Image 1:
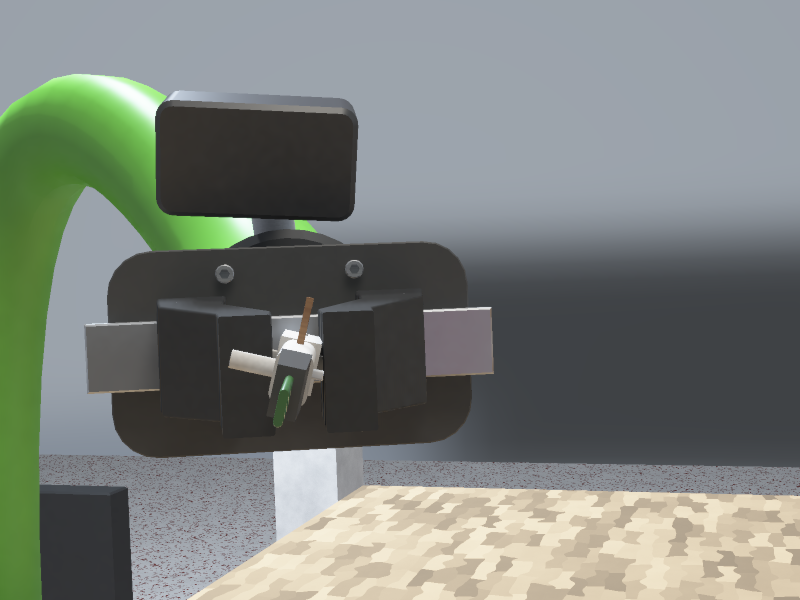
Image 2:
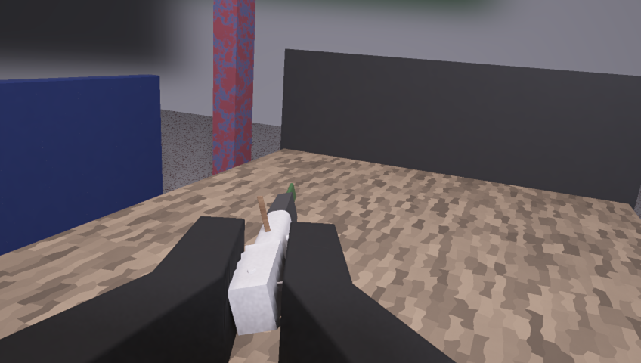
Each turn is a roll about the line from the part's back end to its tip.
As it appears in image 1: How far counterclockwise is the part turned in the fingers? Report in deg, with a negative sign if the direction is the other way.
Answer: -15
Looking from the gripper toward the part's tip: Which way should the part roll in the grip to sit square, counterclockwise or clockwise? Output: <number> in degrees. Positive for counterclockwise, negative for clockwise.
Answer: -15
